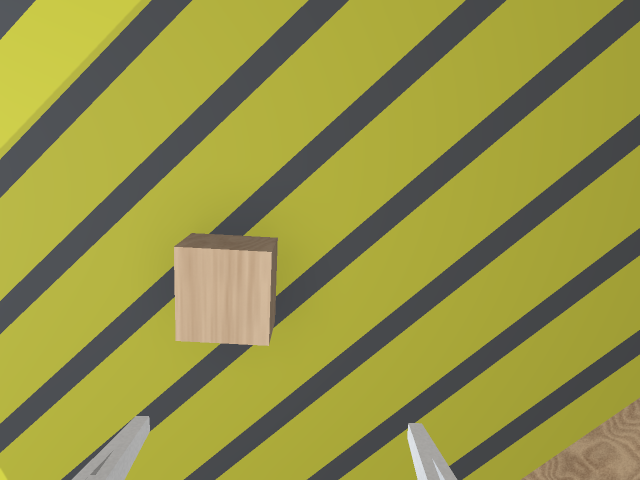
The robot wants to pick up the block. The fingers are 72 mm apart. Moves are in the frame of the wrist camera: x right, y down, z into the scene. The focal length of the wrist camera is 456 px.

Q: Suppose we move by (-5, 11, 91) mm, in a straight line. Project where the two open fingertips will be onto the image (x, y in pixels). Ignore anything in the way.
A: (210, 370) and (361, 374)

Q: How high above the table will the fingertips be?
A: 62 mm

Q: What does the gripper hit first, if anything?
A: Nothing

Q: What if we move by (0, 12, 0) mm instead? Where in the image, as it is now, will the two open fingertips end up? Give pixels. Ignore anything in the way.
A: (149, 467) and (407, 474)

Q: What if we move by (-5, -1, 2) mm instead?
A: (135, 416) and (388, 423)

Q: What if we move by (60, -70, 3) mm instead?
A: (363, 174) and (615, 180)
